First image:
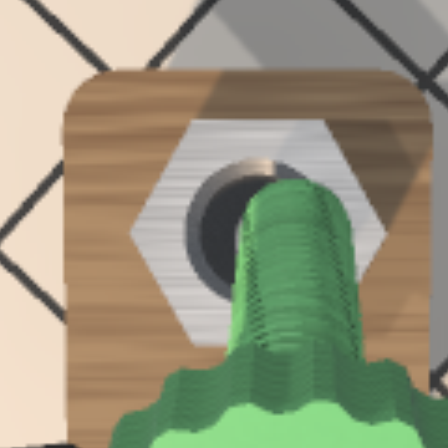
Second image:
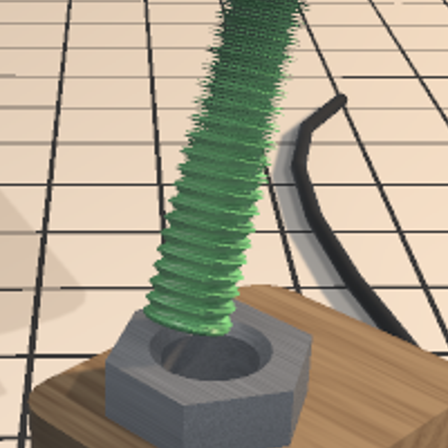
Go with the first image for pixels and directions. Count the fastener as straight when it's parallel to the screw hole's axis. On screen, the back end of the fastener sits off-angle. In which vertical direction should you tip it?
Up

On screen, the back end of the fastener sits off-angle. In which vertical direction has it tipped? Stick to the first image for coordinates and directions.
Down

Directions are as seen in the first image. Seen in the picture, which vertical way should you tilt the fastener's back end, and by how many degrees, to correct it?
Up, 20°

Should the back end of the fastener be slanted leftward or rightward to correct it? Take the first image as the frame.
It should be slanted leftward.

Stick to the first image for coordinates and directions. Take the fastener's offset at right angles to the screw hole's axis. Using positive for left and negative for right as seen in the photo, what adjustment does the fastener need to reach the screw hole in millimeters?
+4 mm

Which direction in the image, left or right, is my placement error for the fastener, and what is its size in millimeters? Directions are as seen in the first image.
Right, 4 mm
